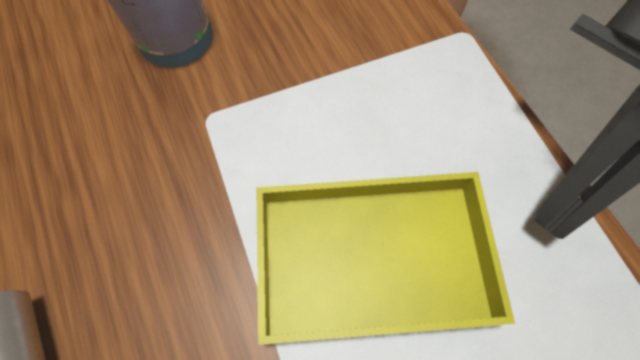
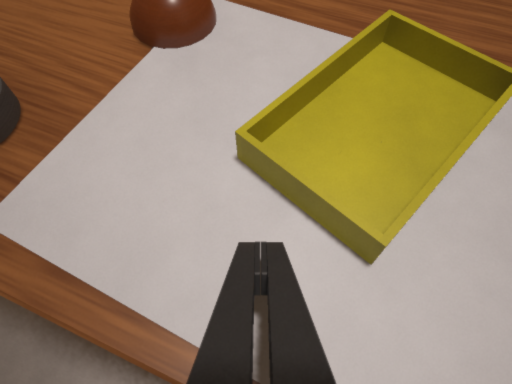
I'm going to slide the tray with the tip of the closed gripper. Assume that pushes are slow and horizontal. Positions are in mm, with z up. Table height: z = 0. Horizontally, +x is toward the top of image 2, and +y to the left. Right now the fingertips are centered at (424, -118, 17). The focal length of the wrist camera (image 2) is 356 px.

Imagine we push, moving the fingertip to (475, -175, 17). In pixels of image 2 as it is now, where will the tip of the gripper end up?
(372, 156)

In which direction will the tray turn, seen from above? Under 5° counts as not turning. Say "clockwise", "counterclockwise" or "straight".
counterclockwise

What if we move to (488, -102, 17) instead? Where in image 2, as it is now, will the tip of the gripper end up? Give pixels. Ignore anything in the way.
(228, 137)

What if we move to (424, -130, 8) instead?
(285, 258)

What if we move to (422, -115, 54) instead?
(250, 219)

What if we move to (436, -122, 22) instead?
(268, 223)

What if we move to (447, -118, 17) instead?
(260, 206)
